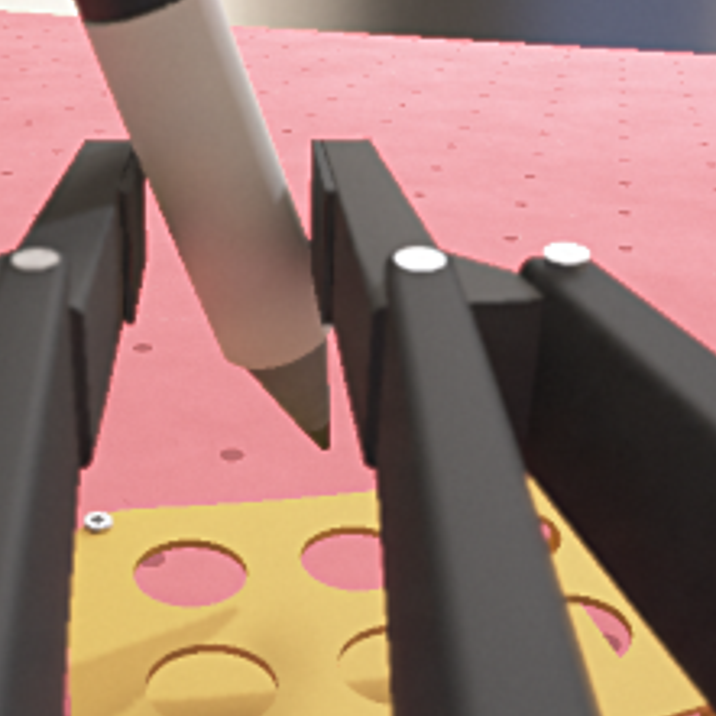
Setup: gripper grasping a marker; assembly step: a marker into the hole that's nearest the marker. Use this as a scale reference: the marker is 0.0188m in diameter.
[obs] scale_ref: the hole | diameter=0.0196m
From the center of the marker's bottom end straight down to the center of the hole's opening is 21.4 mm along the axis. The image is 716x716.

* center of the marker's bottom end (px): (325, 447)
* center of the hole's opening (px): (355, 557)
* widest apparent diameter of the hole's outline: 111 px
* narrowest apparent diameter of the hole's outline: 64 px
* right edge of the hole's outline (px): (411, 559)
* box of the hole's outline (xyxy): [300, 526, 410, 591]
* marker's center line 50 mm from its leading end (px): (229, 209)
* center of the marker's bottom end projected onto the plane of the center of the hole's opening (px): (319, 545)
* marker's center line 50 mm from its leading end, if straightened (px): (339, 168)
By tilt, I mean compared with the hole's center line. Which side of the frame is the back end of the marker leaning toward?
Left
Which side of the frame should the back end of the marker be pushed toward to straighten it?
Right
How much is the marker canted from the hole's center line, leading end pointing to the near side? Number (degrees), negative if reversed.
-13.3
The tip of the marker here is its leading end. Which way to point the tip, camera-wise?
Toward the camera.
